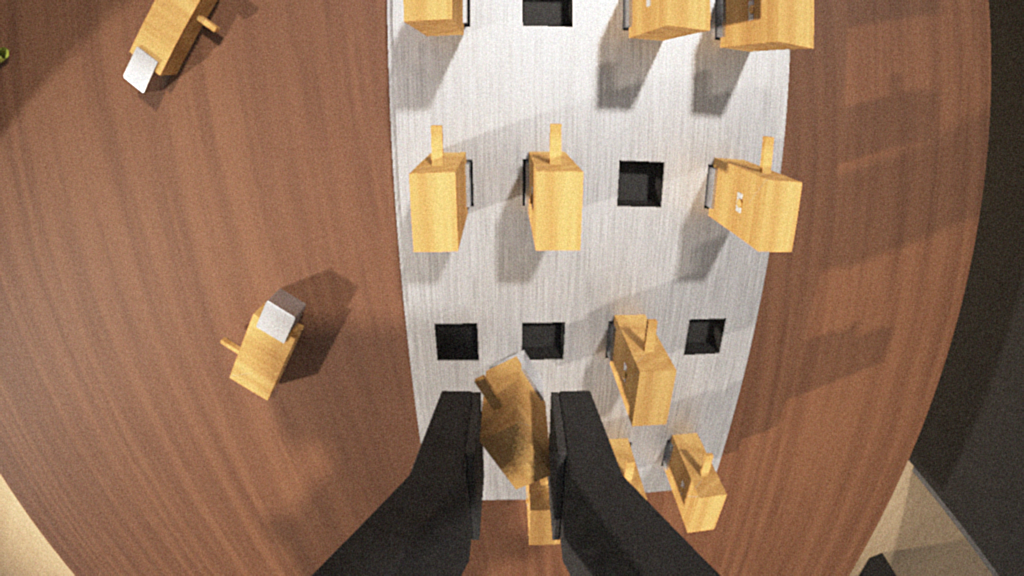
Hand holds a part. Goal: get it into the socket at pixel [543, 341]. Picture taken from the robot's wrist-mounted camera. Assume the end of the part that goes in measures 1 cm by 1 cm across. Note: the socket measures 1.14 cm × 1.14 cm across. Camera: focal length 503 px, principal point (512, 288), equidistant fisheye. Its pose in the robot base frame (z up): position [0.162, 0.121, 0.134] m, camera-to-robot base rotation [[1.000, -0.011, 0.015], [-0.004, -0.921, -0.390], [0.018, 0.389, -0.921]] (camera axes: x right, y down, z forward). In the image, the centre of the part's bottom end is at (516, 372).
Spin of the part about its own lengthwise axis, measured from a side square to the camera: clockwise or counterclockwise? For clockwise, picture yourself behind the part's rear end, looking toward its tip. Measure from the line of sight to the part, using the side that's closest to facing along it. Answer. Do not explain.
counterclockwise
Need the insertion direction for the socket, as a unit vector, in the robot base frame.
[0.00, 0.00, -1.00]
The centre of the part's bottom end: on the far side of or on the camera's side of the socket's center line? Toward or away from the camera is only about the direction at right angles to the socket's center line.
far side
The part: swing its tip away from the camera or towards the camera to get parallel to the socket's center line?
towards
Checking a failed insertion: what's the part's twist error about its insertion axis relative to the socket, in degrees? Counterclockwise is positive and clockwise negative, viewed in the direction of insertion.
29.0°
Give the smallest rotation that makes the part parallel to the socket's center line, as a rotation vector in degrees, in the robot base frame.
[3, 1, 0]
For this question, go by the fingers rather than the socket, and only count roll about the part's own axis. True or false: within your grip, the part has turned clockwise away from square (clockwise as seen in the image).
False
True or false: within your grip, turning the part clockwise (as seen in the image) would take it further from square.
False
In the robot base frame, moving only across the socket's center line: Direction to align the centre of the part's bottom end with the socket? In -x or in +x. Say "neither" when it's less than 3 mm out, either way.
+x
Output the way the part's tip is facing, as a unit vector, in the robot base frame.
[0.02, -0.05, -1.00]
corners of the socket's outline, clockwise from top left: (521, 322), (565, 322), (563, 359), (521, 360)
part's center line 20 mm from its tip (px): (516, 415)
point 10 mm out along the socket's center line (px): (546, 360)
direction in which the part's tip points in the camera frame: [0.01, -0.34, 0.94]
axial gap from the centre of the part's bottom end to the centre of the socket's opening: 7 mm
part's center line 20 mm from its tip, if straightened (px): (518, 419)
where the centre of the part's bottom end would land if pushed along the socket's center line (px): (515, 359)
